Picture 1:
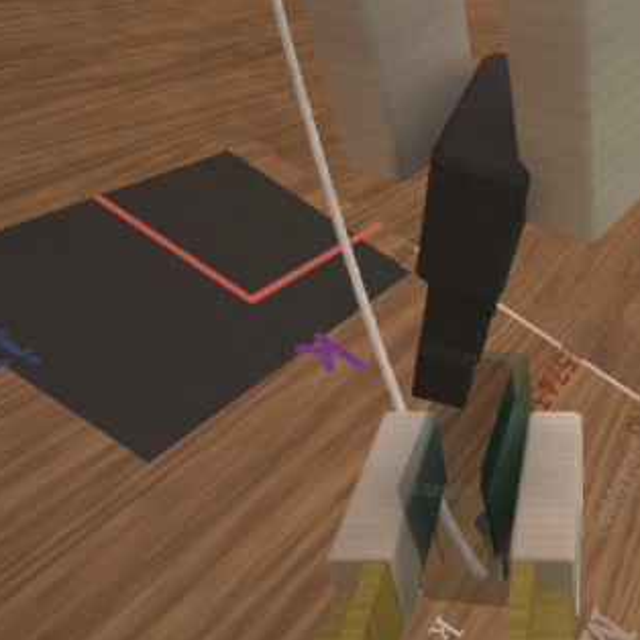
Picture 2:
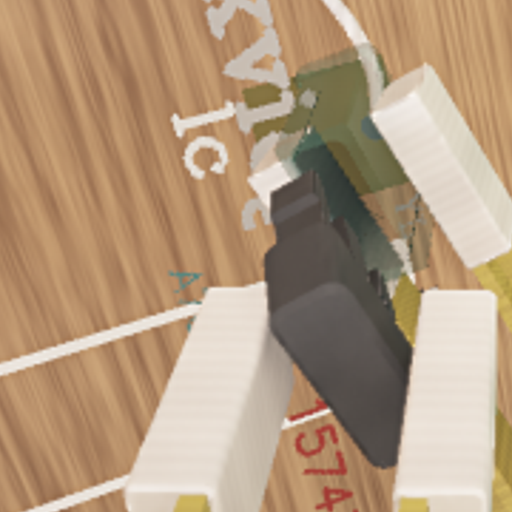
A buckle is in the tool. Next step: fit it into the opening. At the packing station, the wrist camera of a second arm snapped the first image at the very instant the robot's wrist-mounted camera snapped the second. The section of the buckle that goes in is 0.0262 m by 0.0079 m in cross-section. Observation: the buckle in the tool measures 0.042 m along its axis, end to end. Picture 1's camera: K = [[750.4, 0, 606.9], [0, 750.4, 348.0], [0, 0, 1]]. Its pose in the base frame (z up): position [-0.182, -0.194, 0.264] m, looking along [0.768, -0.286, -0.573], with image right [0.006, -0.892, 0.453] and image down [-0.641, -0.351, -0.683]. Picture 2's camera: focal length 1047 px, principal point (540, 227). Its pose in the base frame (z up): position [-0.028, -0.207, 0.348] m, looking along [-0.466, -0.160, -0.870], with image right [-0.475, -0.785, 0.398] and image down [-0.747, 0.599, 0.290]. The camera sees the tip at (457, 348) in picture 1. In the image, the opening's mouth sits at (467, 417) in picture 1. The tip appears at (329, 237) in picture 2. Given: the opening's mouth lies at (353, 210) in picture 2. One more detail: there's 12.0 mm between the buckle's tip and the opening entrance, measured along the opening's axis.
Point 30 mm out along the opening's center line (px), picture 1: (435, 268)
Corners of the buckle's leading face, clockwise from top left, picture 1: (450, 294), (497, 307), (464, 409), (410, 395)
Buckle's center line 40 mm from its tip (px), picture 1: (503, 118)
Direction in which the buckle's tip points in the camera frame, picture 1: [-0.27, 0.69, 0.67]
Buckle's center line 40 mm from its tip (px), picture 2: (359, 377)
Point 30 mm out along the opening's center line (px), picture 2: (325, 322)
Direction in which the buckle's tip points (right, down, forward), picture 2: [-0.27, -0.45, 0.85]
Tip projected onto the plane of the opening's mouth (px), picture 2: (340, 196)
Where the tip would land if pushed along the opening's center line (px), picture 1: (468, 401)

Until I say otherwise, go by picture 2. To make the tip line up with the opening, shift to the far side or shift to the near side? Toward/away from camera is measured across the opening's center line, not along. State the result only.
Far side

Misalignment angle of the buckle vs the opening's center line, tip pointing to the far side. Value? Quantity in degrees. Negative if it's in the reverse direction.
11.5

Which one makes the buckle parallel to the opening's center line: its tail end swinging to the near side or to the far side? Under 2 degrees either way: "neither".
Far side

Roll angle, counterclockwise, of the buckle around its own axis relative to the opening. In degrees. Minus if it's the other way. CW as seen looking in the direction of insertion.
1.4

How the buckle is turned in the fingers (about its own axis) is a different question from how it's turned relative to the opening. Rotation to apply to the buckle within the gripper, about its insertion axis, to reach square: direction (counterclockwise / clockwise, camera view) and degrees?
clockwise, 25.3°

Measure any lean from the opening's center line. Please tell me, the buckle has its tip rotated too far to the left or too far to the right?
Too far to the left.

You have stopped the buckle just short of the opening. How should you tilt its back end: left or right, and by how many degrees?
Left, 12.6°

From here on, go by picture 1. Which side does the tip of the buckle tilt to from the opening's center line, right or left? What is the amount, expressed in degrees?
Left, 15.8 degrees

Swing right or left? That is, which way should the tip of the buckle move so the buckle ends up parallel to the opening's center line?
Right

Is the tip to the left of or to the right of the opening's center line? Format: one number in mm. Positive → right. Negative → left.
1

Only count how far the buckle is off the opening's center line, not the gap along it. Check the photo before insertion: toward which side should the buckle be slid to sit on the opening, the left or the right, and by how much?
The left, 1 mm
